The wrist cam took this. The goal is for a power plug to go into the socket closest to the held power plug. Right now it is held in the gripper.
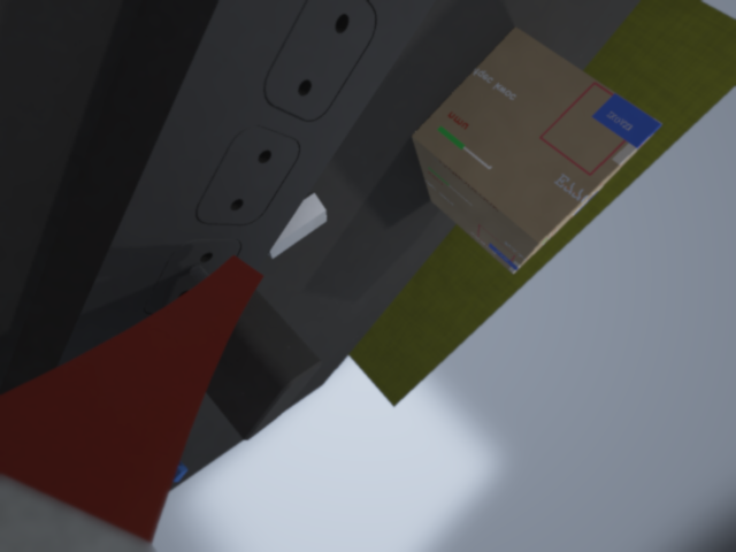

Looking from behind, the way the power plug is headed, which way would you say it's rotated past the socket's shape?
Counterclockwise.

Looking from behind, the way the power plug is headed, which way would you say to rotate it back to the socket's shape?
Clockwise.

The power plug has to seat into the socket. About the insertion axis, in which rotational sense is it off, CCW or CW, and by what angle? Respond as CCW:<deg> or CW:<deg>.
CCW:6

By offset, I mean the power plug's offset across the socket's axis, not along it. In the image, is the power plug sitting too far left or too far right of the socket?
Left

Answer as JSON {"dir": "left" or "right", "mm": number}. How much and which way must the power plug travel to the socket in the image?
{"dir": "right", "mm": 4.5}

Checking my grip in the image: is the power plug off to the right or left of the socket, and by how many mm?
Left, 4.5 mm

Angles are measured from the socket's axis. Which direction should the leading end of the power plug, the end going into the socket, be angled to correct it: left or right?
right

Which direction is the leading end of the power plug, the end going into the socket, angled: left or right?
left

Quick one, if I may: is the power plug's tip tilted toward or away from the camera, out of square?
Toward

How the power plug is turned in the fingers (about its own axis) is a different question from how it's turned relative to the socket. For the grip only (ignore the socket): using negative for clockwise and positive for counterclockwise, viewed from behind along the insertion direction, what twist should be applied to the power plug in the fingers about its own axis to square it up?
-12°

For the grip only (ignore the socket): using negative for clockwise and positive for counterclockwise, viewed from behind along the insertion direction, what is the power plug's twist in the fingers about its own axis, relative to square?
12°

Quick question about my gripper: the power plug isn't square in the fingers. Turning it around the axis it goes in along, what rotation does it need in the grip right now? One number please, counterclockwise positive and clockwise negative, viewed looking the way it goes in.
-12°

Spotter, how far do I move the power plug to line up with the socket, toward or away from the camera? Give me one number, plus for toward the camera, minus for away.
+2.1 mm
